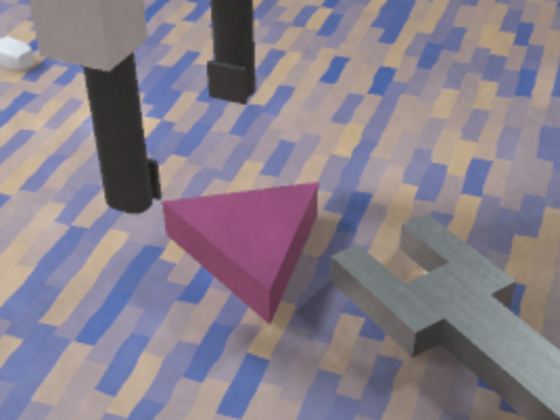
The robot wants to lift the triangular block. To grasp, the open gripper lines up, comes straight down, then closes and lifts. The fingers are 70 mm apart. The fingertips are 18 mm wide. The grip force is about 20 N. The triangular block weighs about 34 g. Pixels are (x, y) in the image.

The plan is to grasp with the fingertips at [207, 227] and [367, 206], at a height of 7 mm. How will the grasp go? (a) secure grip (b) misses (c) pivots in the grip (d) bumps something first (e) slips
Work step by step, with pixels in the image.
Way in: a finger hits the triangular block at [176, 213].
Answer: d
